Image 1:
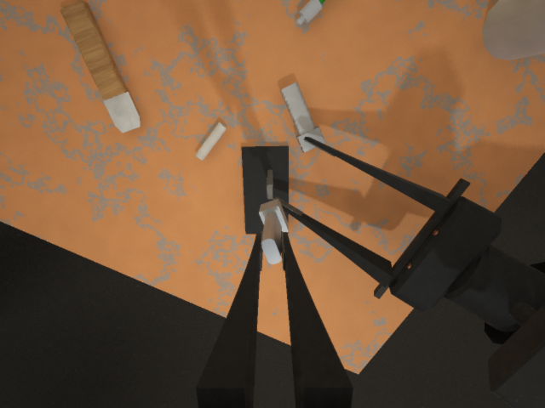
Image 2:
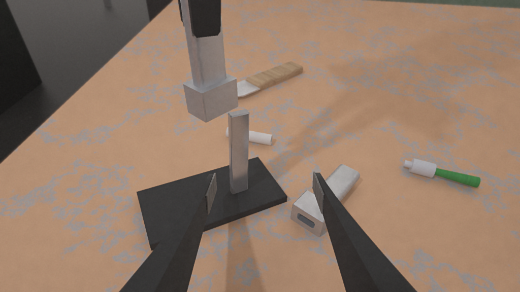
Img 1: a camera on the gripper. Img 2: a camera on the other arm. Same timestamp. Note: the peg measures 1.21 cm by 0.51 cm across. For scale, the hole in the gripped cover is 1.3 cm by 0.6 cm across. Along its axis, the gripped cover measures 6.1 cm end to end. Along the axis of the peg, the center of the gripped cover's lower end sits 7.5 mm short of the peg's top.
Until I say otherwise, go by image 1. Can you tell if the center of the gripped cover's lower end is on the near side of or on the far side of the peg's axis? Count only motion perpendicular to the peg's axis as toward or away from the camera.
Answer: far side

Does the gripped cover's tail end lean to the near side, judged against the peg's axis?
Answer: no

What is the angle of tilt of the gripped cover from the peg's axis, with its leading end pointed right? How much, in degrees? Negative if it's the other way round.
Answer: 3

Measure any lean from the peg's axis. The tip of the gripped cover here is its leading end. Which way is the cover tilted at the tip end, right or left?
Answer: Right

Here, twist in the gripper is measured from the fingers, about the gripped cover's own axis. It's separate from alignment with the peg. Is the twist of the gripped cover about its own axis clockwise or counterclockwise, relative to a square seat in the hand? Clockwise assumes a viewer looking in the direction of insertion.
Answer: counterclockwise

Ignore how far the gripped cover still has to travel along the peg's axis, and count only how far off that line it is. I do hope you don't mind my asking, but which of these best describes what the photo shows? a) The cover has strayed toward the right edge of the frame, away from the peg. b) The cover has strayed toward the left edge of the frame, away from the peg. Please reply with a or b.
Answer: a

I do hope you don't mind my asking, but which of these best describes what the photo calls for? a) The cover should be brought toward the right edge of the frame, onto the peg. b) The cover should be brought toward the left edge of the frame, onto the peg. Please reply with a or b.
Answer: b

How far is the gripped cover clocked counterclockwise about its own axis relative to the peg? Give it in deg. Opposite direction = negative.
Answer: 20

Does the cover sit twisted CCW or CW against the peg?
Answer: It sits twisted 20° CCW.
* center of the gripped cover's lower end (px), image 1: (274, 214)
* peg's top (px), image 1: (270, 192)
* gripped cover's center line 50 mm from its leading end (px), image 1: (271, 243)
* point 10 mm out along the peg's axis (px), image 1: (270, 196)
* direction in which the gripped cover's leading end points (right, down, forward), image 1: [0.06, -0.36, 0.93]
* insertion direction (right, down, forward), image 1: [0.01, -0.33, 0.94]
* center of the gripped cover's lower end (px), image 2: (213, 109)
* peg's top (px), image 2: (238, 112)
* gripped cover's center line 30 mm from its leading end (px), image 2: (206, 53)
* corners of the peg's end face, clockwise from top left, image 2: (228, 112), (245, 108), (248, 112), (231, 115)
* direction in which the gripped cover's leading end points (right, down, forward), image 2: [0.01, 0.79, 0.61]
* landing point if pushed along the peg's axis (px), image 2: (214, 121)
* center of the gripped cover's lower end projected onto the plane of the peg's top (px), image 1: (274, 210)

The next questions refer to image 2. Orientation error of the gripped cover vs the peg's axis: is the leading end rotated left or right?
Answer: right

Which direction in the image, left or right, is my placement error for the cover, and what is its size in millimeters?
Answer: Left, 14 mm

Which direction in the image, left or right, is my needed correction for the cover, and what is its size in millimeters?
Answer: Right, 14 mm
